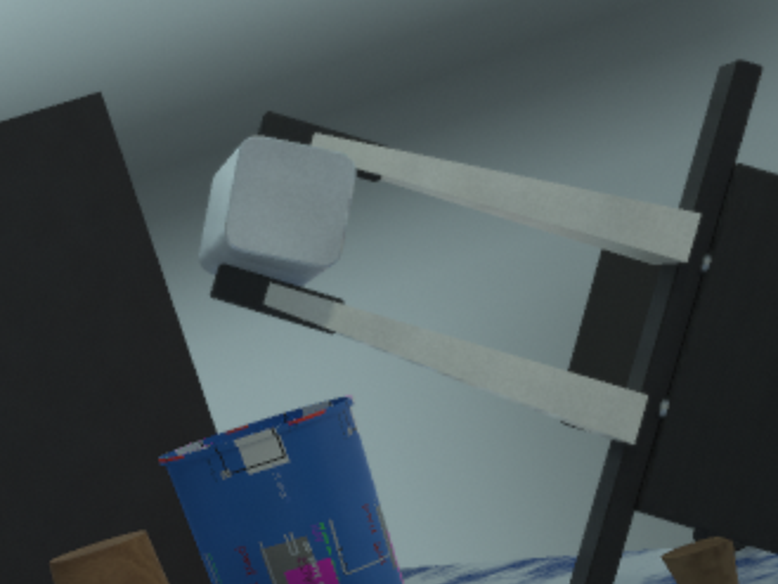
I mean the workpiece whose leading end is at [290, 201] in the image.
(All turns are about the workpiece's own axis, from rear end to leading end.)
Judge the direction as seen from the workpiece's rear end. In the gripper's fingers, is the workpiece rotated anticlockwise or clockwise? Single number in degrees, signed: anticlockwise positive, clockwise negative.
-5
